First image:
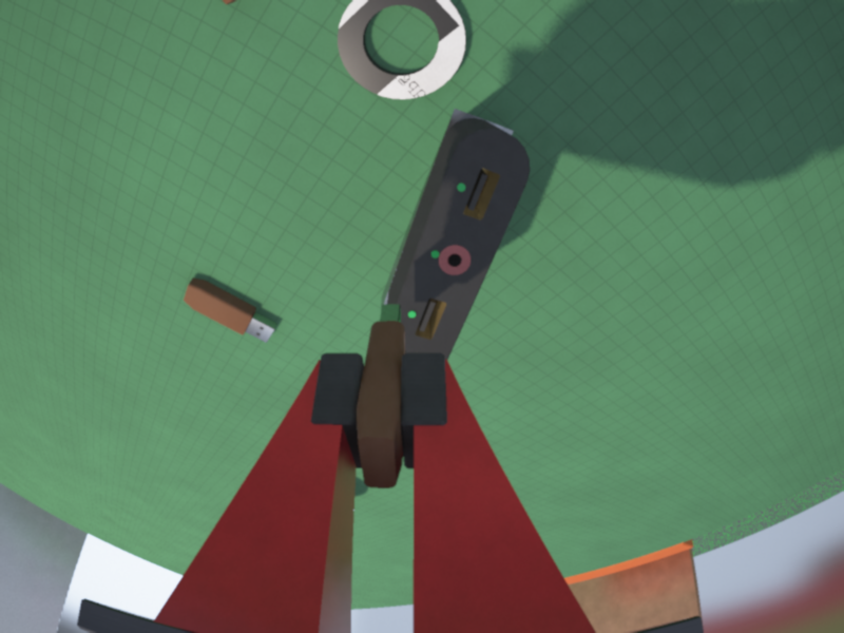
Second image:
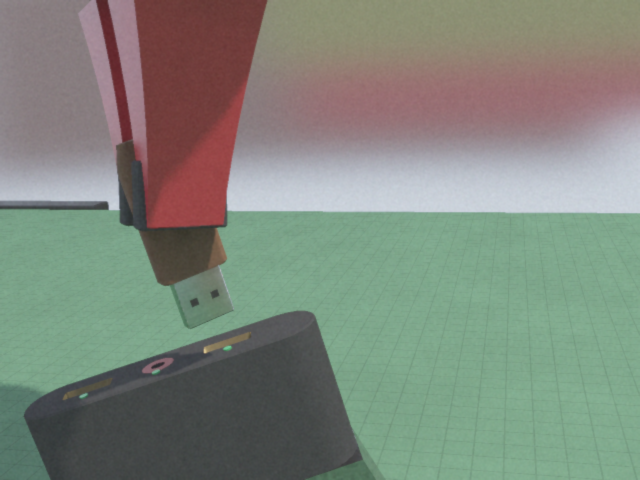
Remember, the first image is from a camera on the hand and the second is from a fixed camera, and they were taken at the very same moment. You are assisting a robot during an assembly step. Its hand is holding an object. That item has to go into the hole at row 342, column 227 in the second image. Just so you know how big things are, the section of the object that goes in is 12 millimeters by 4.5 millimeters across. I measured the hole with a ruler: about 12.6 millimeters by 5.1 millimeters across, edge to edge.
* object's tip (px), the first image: [392, 325]
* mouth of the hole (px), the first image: [430, 319]
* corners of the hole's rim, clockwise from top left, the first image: [429, 297], [447, 303], [431, 340], [414, 335]
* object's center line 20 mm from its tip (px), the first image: [387, 372]
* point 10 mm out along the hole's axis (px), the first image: [431, 338]
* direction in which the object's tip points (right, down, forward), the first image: [-0.01, -0.52, 0.86]
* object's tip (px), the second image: [209, 318]
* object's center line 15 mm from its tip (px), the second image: [189, 260]
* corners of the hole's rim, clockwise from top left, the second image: [204, 346], [250, 331], [251, 337], [203, 353]
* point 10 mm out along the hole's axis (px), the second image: [215, 306]
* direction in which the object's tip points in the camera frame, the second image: [0.29, 0.93, 0.22]
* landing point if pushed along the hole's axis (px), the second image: [223, 357]
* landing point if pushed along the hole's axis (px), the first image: [394, 305]

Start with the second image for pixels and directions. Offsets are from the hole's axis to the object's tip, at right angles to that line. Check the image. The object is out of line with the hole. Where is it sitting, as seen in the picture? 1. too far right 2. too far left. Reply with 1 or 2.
2

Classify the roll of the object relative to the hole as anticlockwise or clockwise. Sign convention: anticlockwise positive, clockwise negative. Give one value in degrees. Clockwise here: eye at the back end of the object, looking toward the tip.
19

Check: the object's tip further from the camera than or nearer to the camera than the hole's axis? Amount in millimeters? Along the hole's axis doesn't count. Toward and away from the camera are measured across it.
10.6 mm nearer

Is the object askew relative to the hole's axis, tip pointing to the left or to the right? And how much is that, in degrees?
0 degrees
